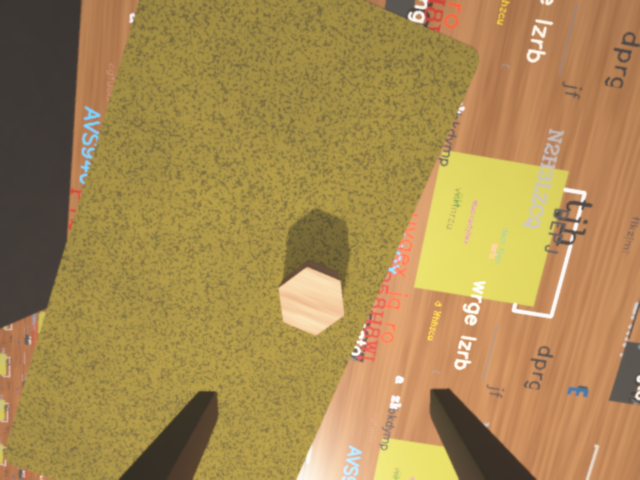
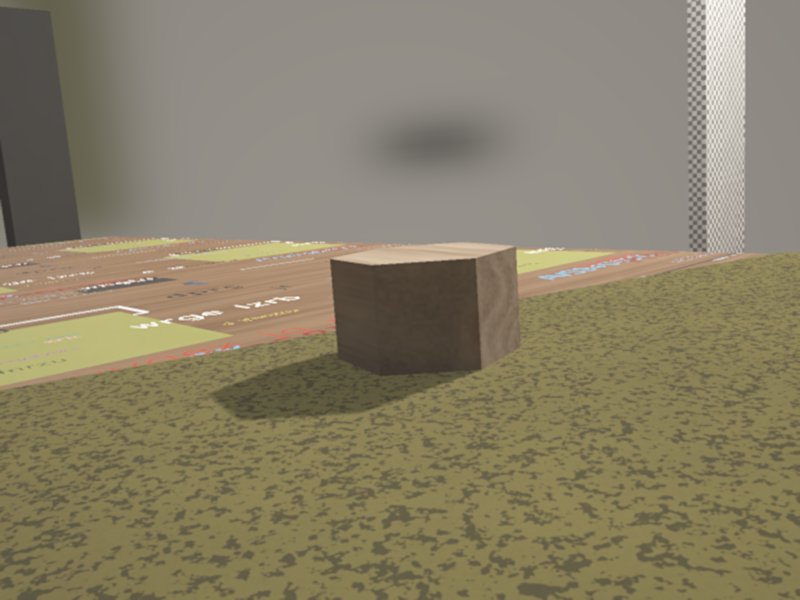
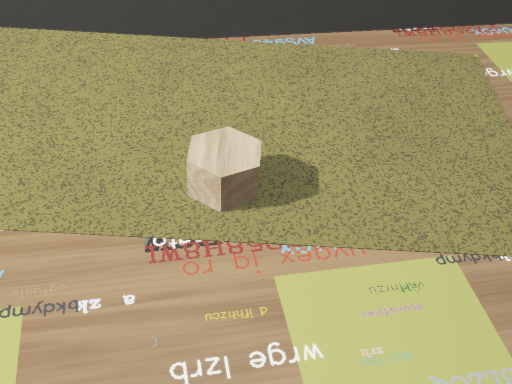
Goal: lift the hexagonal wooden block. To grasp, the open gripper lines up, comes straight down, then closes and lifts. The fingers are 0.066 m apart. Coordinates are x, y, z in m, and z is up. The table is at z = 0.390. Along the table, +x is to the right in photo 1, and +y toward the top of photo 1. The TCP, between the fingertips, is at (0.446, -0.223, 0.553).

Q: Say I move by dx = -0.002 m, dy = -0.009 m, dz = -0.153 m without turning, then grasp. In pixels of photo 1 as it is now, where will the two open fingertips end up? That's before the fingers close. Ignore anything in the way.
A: (275, 290) and (363, 288)

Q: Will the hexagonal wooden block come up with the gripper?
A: Yes.
